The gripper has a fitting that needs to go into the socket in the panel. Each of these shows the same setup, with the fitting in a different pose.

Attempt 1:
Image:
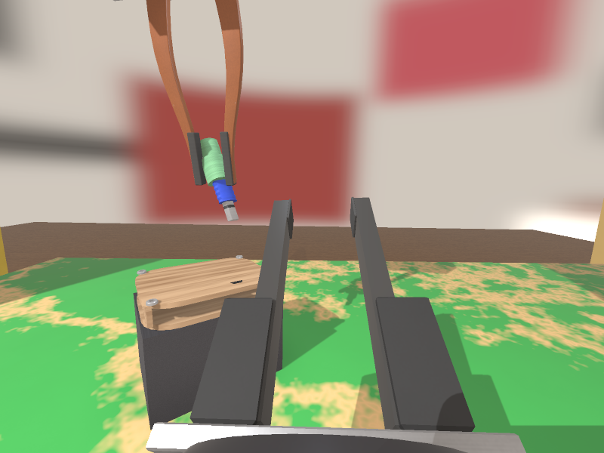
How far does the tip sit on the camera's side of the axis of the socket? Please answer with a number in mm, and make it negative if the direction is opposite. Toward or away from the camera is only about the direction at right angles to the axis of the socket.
-4.0
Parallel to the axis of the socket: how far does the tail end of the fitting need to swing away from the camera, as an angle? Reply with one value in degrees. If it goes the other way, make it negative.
-21

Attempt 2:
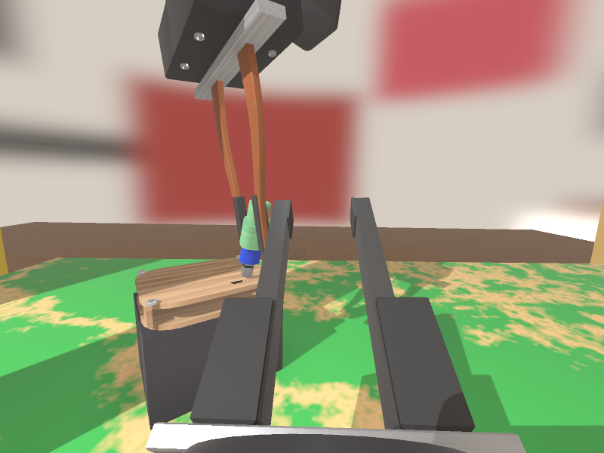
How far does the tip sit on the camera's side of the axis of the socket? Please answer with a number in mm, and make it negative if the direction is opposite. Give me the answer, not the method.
-6.2
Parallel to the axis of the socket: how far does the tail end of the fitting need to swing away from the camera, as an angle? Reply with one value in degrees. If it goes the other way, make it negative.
+22

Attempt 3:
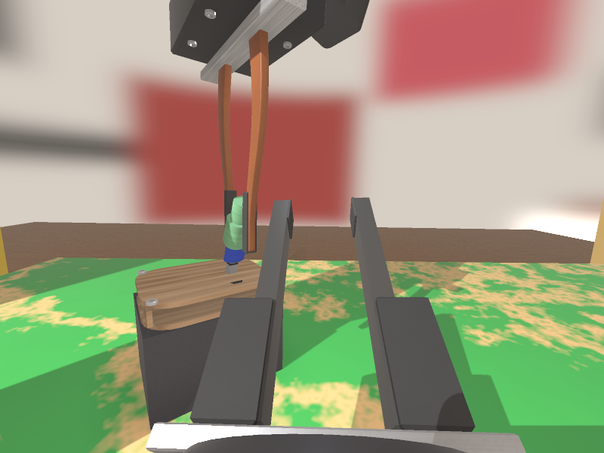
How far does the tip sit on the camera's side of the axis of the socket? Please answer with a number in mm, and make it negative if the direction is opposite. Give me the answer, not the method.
-2.5
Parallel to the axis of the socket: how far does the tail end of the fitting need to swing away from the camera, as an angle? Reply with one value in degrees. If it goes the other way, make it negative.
+28

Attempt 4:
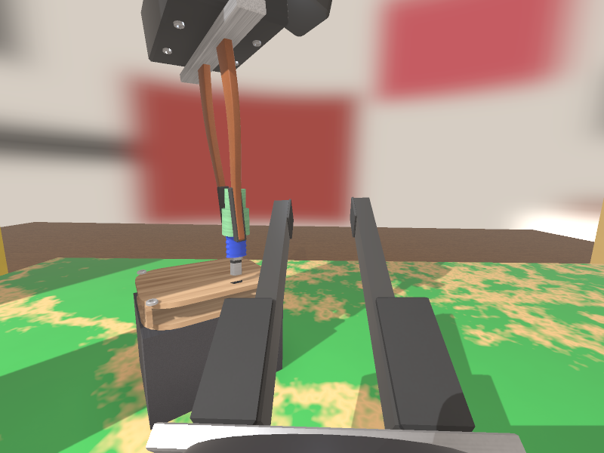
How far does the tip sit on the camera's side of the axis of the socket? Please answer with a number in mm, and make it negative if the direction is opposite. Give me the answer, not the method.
0.0
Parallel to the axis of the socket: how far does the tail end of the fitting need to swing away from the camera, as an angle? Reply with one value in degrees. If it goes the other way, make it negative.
0

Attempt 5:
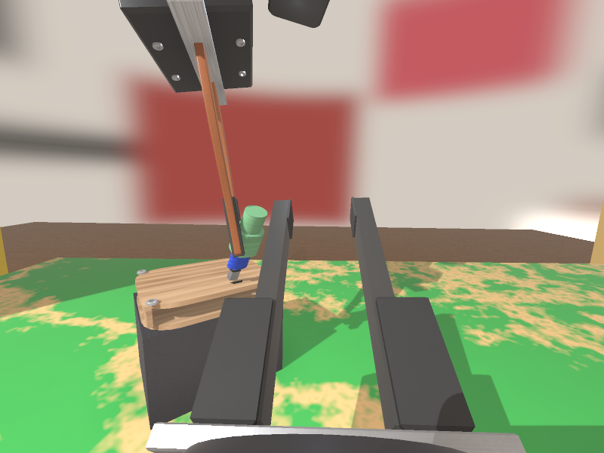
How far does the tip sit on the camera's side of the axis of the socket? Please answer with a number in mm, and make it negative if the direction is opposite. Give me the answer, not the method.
-1.4
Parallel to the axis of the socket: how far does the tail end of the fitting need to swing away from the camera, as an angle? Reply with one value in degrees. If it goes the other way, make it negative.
+29

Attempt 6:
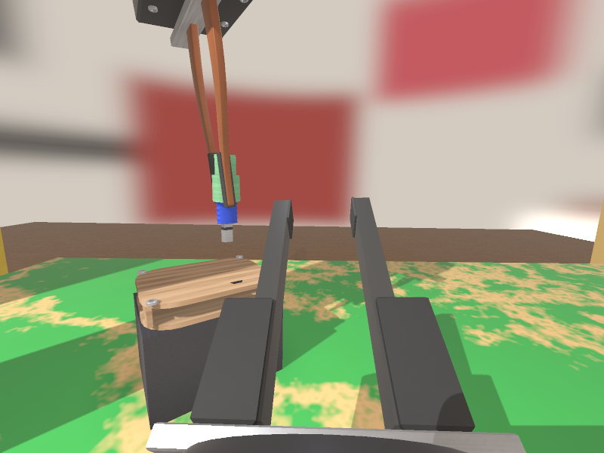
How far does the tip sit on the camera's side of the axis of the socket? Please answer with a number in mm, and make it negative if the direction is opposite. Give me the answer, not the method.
-7.9
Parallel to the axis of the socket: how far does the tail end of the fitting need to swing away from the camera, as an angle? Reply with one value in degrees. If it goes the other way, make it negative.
+3

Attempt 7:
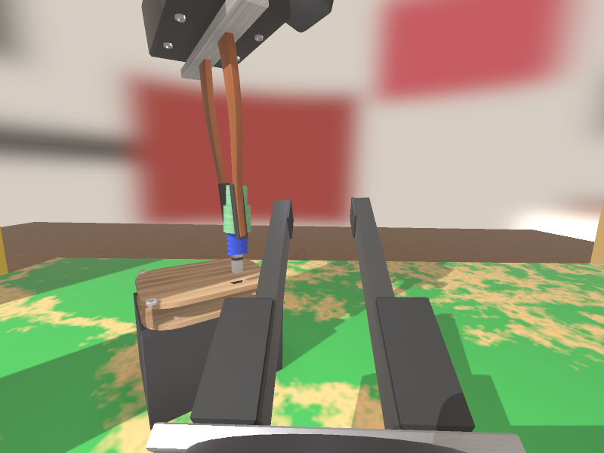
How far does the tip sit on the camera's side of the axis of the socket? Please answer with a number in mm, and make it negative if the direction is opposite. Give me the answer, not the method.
+1.5
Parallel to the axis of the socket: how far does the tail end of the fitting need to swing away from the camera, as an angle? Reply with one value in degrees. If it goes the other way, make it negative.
0

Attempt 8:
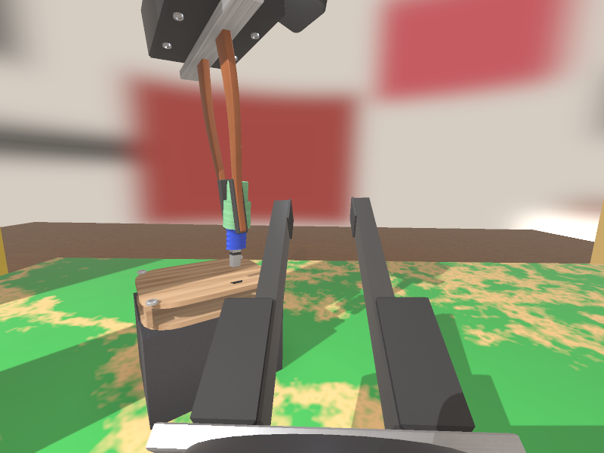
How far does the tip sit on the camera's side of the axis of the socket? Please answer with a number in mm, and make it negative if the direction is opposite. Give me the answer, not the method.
-3.9
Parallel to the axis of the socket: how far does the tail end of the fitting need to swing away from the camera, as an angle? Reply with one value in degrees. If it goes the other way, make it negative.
+5
